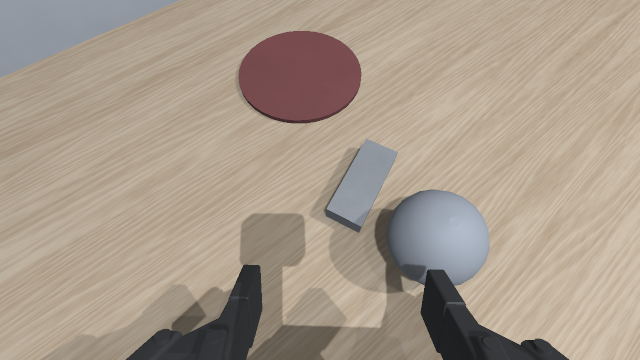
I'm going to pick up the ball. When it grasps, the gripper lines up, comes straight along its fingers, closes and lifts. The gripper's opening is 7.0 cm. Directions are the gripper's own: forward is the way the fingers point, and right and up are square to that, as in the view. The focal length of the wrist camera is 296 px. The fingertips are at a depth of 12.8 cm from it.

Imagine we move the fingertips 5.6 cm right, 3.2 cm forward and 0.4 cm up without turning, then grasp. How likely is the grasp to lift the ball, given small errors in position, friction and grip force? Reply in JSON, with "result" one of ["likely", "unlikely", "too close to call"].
{"result": "likely"}

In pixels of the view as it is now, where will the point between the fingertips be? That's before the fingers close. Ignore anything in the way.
(444, 247)

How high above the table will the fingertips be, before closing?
2.9 cm
